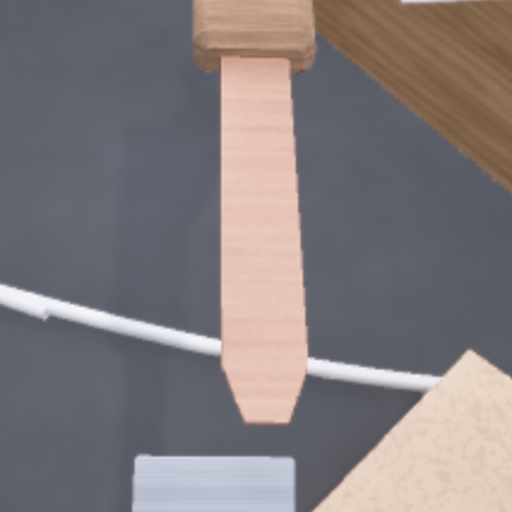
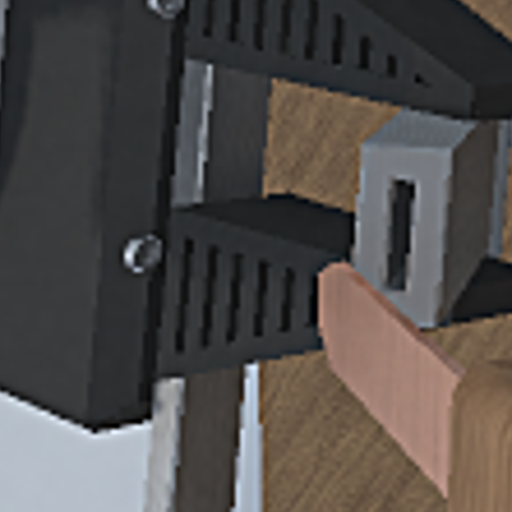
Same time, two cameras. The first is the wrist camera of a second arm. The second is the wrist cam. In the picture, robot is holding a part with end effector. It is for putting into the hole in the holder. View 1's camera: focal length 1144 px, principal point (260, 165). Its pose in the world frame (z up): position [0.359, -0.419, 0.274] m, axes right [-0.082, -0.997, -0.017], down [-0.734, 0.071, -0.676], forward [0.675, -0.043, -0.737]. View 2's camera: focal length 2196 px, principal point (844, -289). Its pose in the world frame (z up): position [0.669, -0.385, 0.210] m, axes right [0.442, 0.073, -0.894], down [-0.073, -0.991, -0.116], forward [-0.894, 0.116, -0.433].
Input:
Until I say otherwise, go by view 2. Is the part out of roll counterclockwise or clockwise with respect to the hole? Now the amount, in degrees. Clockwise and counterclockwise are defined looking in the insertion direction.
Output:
3° counterclockwise
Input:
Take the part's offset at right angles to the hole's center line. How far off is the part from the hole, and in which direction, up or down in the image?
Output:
5.6 mm down
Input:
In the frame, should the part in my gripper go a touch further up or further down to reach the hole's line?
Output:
up
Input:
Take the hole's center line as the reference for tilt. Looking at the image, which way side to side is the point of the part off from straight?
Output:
Left
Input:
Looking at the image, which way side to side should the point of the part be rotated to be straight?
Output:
Right
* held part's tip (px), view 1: (266, 423)
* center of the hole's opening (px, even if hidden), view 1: (215, 458)
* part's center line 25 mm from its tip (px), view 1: (261, 258)
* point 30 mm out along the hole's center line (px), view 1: (220, 226)
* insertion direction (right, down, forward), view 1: [-0.01, 0.95, -0.31]
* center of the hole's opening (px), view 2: (399, 236)
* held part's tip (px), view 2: (321, 297)
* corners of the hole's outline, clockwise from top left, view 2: (394, 181), (414, 182), (405, 291), (384, 290)
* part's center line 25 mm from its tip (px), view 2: (377, 354)
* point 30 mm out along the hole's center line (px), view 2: (341, 303)
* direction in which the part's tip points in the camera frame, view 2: [-0.43, 0.02, 0.90]
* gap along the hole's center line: 3.8 mm
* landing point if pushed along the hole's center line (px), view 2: (328, 288)
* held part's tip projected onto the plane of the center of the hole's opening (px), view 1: (266, 455)
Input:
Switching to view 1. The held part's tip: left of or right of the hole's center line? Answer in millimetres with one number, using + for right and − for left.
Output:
6.2
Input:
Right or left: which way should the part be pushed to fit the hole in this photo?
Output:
It should be pushed to the left.
